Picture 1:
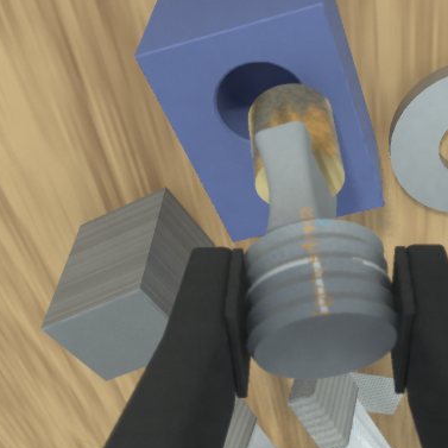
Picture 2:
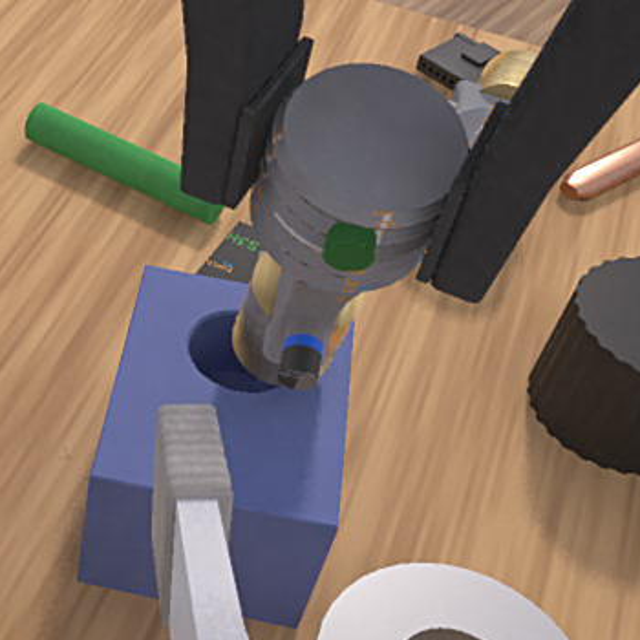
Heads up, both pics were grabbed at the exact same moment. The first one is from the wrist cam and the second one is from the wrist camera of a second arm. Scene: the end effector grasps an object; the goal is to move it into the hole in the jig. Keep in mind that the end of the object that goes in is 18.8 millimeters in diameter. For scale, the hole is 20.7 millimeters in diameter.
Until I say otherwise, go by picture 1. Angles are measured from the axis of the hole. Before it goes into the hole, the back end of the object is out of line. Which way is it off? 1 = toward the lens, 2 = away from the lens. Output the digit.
2
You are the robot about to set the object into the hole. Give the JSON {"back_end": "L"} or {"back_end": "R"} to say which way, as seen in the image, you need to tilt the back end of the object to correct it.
{"back_end": "L"}
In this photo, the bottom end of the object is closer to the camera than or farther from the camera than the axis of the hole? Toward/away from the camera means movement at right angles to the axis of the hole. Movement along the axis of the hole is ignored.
Closer
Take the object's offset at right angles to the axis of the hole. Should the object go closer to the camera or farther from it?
Farther
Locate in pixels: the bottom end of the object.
[289, 114]
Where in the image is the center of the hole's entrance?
[262, 105]
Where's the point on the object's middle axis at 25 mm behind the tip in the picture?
[303, 201]
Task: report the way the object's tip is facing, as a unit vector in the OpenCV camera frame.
[-0.17, -0.83, 0.53]
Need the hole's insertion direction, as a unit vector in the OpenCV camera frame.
[-0.06, -0.68, 0.73]
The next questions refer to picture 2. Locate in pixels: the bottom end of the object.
[282, 343]
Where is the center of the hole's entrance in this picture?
[243, 349]
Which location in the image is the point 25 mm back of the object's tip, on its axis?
[315, 268]
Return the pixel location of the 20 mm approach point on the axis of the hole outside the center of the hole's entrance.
[264, 269]
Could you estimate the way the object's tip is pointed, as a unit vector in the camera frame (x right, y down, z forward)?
[-0.06, 0.41, 0.91]
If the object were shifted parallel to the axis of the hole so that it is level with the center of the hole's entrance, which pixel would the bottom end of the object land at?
[276, 361]
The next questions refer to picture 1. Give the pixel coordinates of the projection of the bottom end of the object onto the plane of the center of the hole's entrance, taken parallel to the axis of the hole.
[290, 103]
